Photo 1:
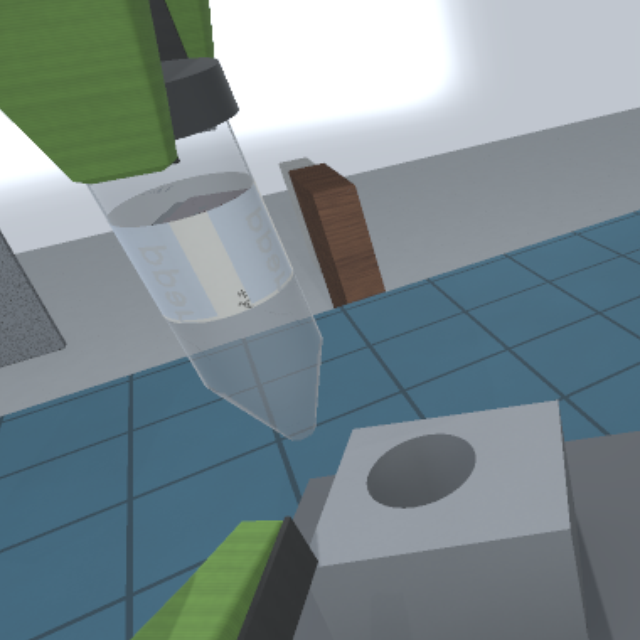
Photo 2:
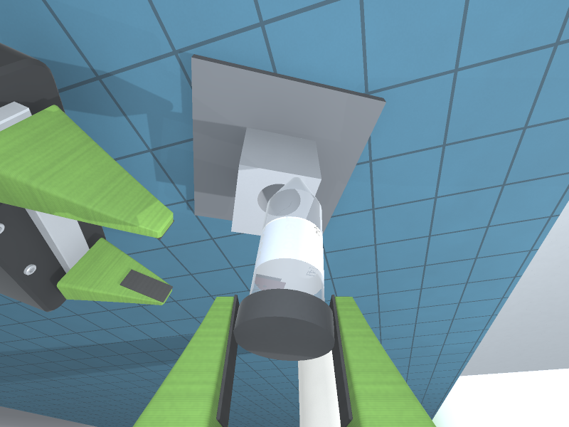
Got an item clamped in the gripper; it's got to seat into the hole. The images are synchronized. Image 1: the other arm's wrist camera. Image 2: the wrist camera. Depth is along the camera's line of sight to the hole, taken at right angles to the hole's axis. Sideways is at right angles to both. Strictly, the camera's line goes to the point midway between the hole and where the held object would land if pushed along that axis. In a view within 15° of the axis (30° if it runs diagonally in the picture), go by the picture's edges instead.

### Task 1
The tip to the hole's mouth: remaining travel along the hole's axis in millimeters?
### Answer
10.6 mm
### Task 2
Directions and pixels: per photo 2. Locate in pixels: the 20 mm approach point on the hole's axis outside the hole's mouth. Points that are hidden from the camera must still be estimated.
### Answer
[278, 230]
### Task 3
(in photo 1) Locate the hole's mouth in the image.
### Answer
[422, 468]
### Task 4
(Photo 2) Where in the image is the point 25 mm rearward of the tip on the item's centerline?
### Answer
[292, 223]
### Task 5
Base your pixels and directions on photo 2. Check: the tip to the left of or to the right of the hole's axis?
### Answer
right
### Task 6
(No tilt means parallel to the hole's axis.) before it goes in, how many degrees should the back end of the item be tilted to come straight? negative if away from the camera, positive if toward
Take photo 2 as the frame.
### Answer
-2°
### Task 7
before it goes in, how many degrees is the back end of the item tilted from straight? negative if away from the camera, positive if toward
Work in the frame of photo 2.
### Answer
+2°
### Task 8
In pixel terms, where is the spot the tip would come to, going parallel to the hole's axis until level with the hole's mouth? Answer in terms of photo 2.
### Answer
[295, 167]
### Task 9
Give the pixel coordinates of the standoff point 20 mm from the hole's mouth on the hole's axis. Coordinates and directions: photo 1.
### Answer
[396, 384]
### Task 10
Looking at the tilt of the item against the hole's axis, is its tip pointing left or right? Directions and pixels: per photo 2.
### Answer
right
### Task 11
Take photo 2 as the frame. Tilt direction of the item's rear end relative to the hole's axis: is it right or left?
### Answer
left
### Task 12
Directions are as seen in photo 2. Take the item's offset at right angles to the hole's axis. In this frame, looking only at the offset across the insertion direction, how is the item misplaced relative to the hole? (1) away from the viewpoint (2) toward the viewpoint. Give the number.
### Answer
2
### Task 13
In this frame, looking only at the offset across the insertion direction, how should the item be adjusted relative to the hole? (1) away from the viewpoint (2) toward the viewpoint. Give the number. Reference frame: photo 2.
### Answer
1
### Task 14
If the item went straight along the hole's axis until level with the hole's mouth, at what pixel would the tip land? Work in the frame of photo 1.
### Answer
[318, 472]
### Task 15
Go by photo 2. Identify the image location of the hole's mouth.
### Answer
[279, 200]
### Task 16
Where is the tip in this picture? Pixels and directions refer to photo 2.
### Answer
[296, 182]
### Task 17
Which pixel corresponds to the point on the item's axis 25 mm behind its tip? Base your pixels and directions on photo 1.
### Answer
[247, 324]
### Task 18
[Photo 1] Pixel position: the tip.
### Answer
[301, 431]
